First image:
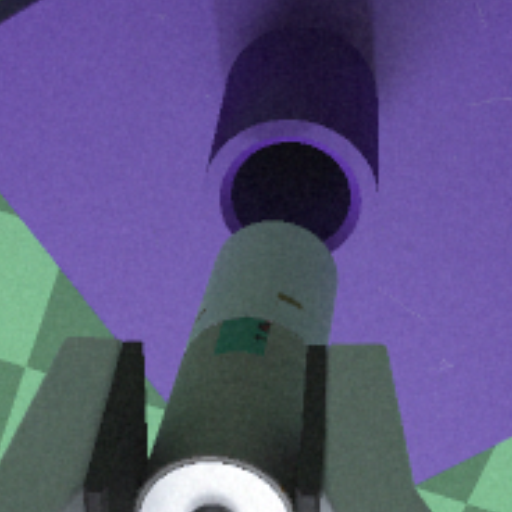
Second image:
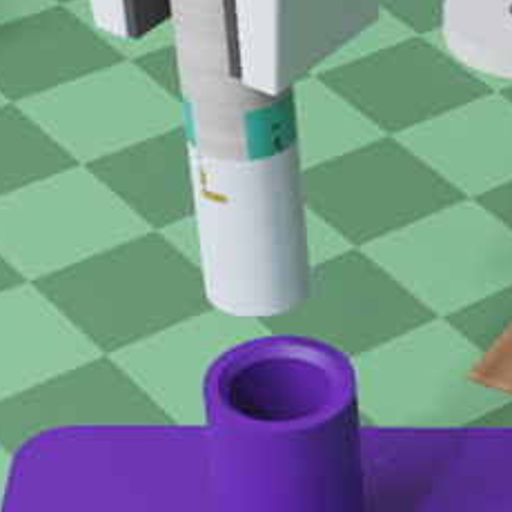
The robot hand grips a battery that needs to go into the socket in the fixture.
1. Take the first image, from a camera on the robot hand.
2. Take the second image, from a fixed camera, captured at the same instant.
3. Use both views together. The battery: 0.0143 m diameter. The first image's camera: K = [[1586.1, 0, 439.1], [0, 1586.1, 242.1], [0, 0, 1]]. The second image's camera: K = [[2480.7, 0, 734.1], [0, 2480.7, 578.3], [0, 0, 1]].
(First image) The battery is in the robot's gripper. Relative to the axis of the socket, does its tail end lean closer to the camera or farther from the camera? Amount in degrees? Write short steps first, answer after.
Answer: Tip at (276, 276)
30 mm back along its center line: (243, 409)
If it were straight, that would be at (259, 421)
The difference has a component of 10.1 px closer to the camera
At about 8.64 px/mm, that's 10.1 / 8.64 = 1.2 mm
Its tail end leans asin(1.2 / 30) = 2° that way, so its tip points farther from the camera
=> 2° closer

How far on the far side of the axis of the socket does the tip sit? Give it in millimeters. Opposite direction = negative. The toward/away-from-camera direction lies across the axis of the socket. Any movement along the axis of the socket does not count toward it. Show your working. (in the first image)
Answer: The first image: tip at (276, 276), socket at (290, 201)
The second image: tip at (259, 289), socket at (279, 382)
Let g be the gap along the axis, d the offset away from the first image's camera, and s the offset to the right in the first image
s ≈ -0.7 mm
In the first image it looks 8.8 mm out along the axis: 0.43 g + 0.9 d = 8.8
In the second image it looks 12.9 mm out along the axis: 0.78 g - 0.44 d - 0.45 s = 12.9
Solving: g = 17.1 mm, d = 1.6 mm
=> 1.6

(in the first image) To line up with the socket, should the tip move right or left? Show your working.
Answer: Tip at (276, 276), socket at (290, 201)
Gap along the axis ≈ 17.1 mm
Pushed straight in, it lands at (283, 212)
Its miss has a component of 5.8 px left
Scale that way ≈ 8.11 px/mm
Offset = 5.8 / 8.11 = 0.7 mm
=> right

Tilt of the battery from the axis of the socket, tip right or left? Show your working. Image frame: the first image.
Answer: Tip at (276, 276)
30 mm back along its center line: (243, 409)
If it were straight, that would be at (259, 421)
The difference has a component of 17.3 px left
At about 10.32 px/mm, that's 17.3 / 10.32 = 1.7 mm
Its tail end leans asin(1.7 / 30) = 3° that way, so its tip points right
=> right
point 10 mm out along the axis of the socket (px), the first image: (286, 237)
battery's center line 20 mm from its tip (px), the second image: (246, 162)
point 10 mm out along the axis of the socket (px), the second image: (274, 326)
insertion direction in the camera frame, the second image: [-0.06, 0.72, 0.69]
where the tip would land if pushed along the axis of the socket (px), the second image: (268, 385)

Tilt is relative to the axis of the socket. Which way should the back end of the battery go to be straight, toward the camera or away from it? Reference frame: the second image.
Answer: Toward the camera, by 4°.

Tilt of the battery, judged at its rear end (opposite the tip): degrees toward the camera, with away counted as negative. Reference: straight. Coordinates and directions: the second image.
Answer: -4°
